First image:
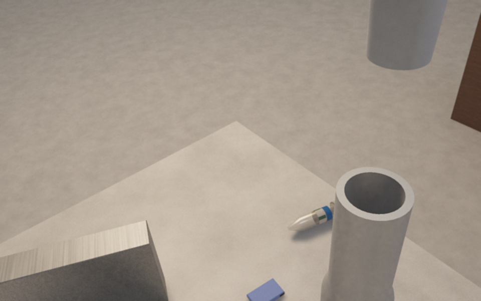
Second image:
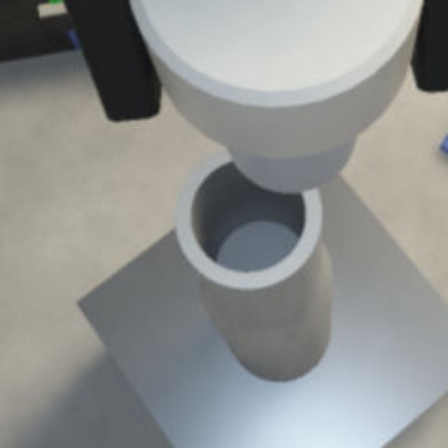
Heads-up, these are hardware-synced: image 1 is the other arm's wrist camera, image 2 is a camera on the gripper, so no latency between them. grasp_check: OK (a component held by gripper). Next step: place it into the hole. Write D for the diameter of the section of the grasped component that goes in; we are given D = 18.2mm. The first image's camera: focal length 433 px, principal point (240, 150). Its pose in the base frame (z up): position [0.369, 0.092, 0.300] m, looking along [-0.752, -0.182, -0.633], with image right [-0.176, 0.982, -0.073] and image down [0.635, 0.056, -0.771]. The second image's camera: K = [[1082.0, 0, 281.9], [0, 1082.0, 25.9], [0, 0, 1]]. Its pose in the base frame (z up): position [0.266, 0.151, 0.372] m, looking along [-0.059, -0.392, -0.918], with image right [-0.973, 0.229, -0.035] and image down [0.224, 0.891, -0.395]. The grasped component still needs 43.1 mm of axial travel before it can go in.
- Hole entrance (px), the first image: (374, 192)
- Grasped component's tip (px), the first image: (398, 54)
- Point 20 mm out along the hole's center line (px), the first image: (383, 142)
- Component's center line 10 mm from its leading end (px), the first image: (404, 18)
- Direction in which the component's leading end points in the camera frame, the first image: [0.07, 0.77, 0.63]
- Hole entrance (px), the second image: (248, 214)
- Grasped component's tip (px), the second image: (290, 127)
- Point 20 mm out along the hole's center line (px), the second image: (239, 181)
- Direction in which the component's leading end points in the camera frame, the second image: [0.04, 0.40, 0.92]
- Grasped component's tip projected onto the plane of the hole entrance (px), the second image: (298, 211)
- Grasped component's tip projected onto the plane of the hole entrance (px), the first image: (377, 175)
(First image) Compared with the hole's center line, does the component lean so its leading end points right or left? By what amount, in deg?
0 degrees
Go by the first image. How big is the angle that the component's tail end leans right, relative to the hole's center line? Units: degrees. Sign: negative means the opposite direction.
0
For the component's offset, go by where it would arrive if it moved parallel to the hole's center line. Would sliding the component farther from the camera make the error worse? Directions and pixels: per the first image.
Yes
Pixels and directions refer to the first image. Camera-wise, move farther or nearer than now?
Nearer
